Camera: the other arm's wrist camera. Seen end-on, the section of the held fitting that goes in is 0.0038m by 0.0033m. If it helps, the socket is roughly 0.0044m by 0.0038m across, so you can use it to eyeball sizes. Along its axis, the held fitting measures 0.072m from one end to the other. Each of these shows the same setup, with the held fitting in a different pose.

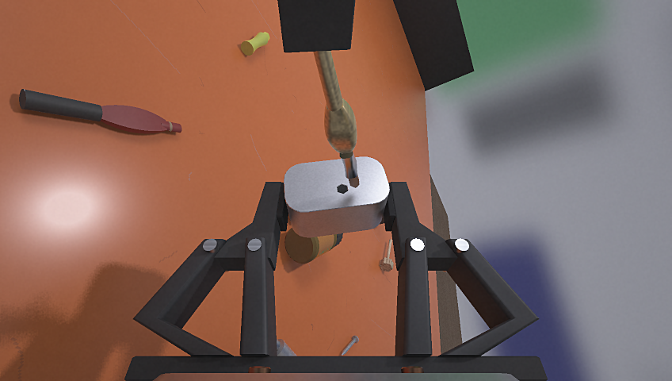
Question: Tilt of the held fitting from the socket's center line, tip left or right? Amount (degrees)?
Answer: right, 11°
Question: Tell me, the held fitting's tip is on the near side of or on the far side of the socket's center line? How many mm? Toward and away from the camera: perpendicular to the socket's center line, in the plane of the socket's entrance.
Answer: near side, 0.8 mm
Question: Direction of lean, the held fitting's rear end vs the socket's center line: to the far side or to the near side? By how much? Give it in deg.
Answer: near side, 4°

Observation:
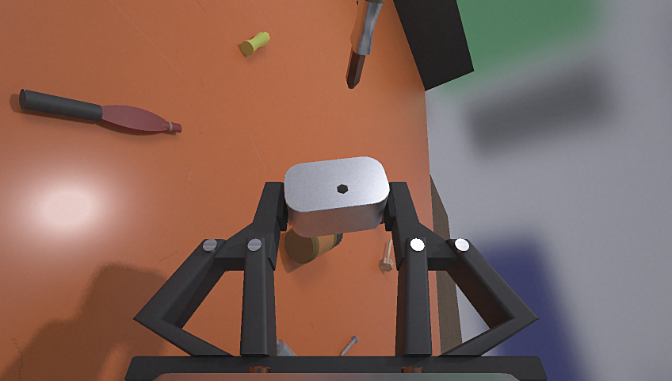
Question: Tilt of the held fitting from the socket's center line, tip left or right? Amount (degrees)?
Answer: left, 8°
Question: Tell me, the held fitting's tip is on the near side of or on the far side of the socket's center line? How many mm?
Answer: far side, 2.7 mm
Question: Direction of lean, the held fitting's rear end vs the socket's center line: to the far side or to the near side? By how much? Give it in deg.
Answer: far side, 2°

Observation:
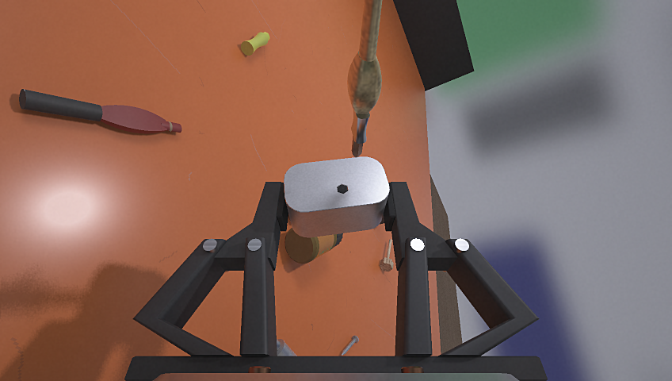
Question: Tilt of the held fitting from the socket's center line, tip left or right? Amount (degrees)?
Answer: left, 1°
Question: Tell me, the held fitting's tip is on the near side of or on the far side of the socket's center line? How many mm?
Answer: far side, 7.6 mm
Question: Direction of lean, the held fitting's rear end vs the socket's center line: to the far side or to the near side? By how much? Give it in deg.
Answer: near side, 2°

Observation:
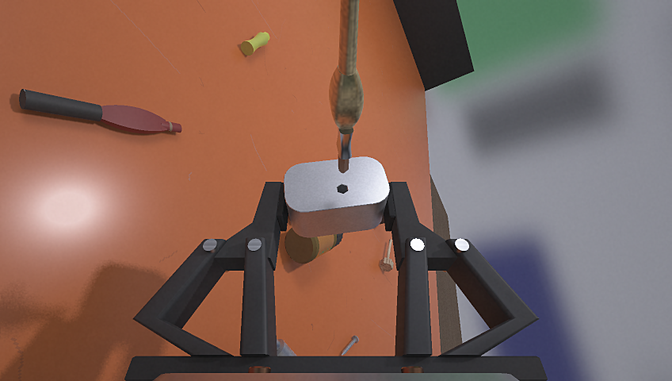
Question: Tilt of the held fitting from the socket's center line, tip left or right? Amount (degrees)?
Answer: 0°
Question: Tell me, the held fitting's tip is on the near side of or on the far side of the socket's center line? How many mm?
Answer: 0.0 mm
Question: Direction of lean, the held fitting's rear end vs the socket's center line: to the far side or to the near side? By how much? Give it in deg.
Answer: 0°

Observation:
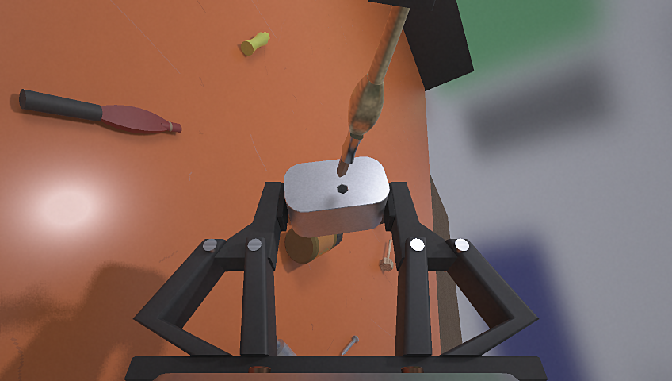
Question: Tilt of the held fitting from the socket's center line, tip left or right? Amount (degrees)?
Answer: left, 12°
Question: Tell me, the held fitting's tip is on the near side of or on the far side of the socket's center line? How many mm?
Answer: far side, 0.8 mm
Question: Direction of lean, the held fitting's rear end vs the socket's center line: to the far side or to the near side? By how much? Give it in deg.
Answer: far side, 3°

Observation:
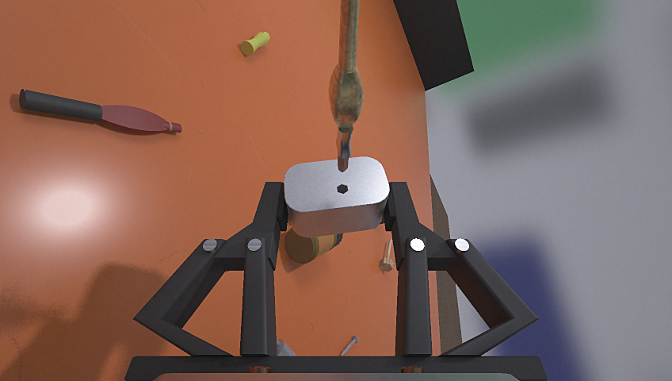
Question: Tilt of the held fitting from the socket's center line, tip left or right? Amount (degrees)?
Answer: 0°
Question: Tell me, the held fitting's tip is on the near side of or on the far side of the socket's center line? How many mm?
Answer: 0.0 mm
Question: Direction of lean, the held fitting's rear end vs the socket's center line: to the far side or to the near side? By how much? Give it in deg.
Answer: 0°

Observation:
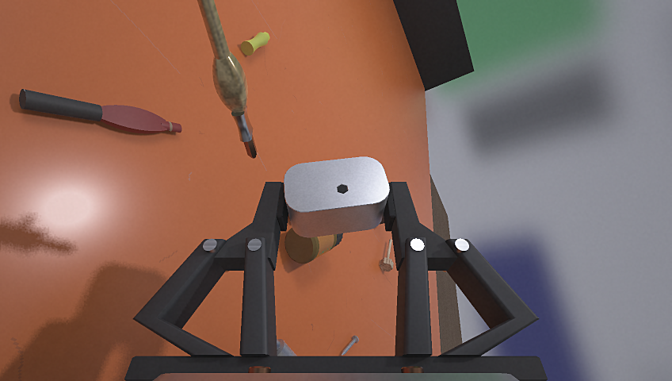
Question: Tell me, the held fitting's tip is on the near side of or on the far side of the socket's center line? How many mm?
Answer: far side, 16.6 mm
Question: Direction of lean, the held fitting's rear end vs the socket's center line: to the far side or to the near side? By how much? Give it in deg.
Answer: far side, 4°

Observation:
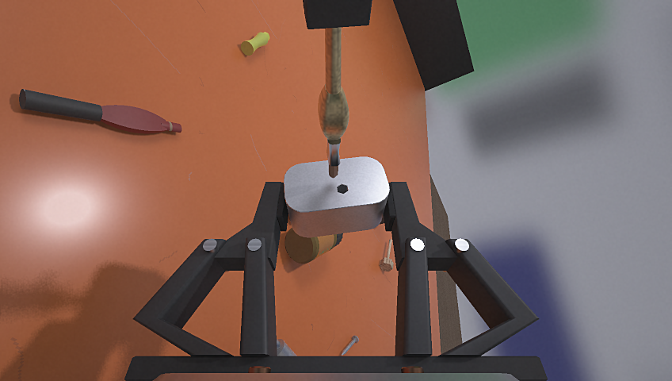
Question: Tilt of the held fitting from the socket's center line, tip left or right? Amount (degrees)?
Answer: 0°
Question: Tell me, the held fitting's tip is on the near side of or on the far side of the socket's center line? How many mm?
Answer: far side, 3.6 mm
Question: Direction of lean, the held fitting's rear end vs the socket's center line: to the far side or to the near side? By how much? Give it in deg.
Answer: near side, 1°
